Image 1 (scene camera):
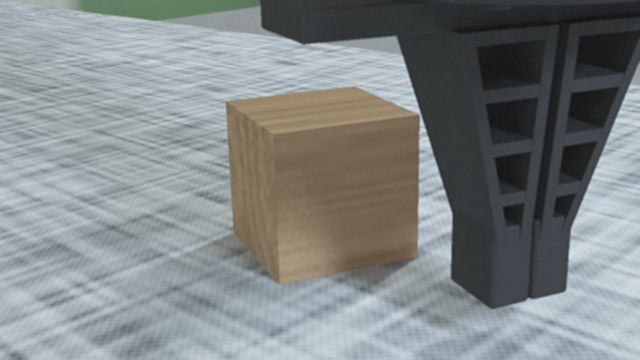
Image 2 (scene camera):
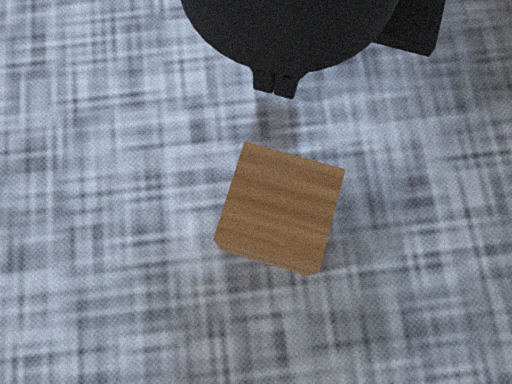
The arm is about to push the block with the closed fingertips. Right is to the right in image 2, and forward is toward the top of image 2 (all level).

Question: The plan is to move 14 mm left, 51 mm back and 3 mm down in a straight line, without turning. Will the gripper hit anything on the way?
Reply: Yes
